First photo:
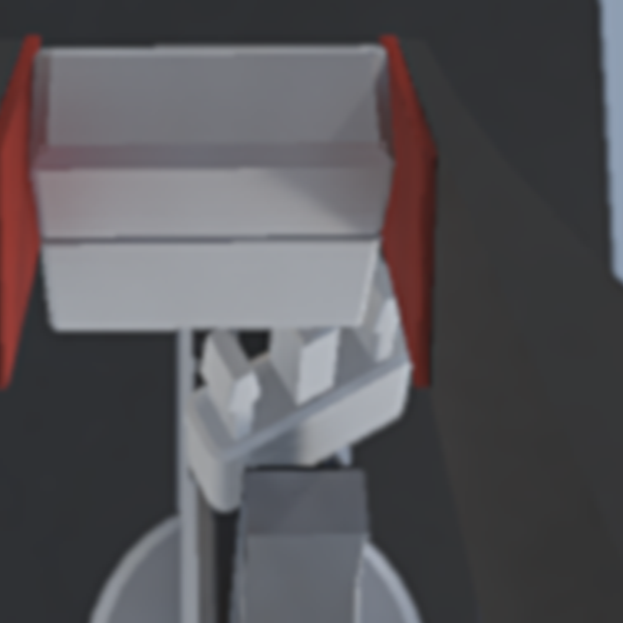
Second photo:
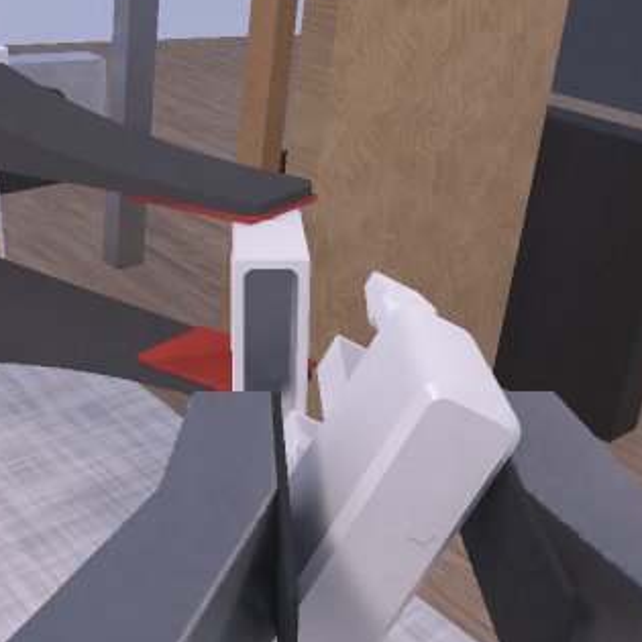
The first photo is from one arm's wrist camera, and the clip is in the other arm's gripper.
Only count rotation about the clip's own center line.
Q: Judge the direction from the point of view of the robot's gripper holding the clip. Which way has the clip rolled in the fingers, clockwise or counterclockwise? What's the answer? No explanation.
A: clockwise

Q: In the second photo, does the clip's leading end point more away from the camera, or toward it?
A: away

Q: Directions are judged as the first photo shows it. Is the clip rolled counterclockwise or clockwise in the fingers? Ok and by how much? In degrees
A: counterclockwise, 28°
